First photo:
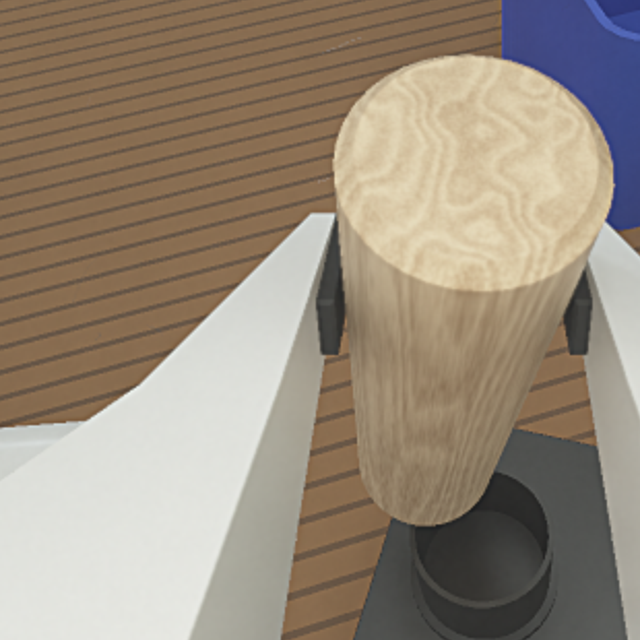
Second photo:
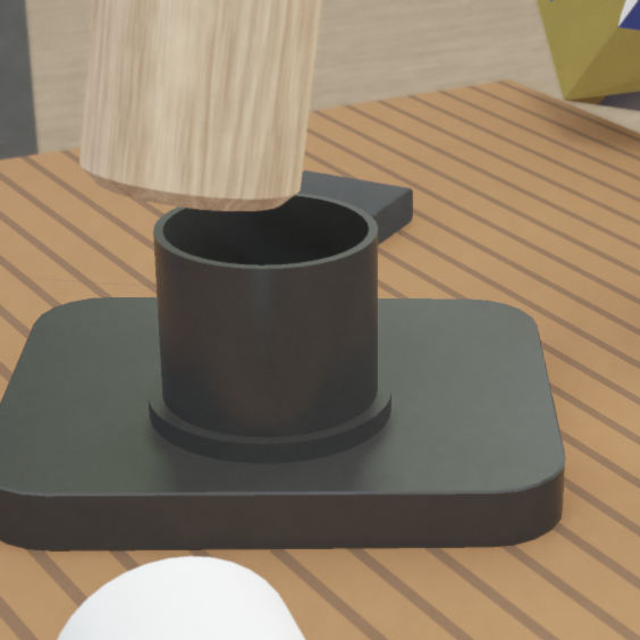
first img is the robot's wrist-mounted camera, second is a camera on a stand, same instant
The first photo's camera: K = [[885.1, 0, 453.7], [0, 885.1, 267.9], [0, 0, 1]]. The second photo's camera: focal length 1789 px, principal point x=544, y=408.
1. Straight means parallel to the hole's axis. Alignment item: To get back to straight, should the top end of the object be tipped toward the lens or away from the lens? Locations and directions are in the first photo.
The top end should be tipped 10° away from the lens.

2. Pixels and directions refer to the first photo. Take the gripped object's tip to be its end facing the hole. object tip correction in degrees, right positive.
6

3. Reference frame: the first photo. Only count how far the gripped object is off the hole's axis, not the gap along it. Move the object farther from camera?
No

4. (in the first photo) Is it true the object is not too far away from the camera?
No

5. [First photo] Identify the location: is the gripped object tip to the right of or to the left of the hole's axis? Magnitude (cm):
0.98 cm left
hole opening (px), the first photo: x=481, y=532
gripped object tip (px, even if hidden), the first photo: x=425, y=460
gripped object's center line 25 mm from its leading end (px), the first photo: x=431, y=424
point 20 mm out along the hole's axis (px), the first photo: x=479, y=496
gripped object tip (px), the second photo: x=189, y=190
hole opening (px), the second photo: x=266, y=228
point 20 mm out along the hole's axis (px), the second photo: x=262, y=87
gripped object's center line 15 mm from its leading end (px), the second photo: x=201, y=73
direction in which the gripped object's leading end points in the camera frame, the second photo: [-0.15, 0.95, 0.27]
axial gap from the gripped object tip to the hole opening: 1.03 cm
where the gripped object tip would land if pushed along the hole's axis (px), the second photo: x=193, y=264
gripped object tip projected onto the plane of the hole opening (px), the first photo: x=429, y=479

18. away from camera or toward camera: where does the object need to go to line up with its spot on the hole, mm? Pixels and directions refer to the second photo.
away from camera, 13.4 mm

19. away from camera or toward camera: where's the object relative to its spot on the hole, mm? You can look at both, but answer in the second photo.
toward camera, 13.4 mm
